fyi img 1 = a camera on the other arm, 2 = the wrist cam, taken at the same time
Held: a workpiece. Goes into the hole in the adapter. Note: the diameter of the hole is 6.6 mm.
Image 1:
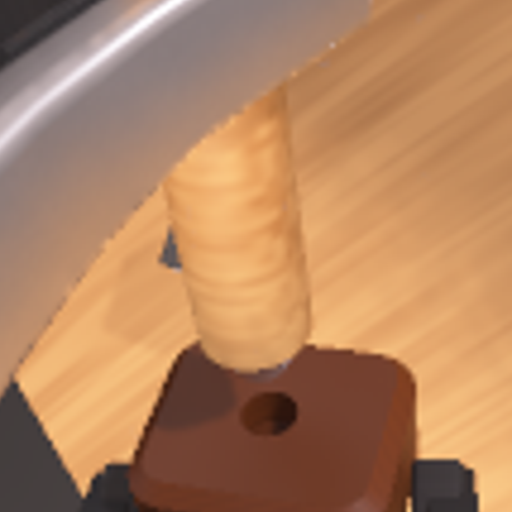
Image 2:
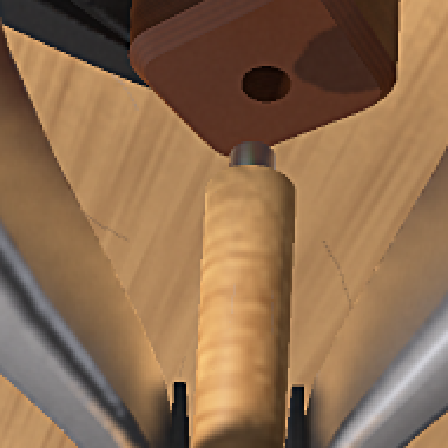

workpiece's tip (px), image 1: (261, 361)
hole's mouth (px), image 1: (269, 413)
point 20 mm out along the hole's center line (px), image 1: (245, 284)
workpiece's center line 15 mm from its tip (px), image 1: (242, 254)
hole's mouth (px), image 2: (266, 84)
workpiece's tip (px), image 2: (252, 155)
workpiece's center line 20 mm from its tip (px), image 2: (245, 305)
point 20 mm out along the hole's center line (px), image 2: (259, 232)
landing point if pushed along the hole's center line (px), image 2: (256, 81)
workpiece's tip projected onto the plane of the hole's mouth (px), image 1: (272, 422)
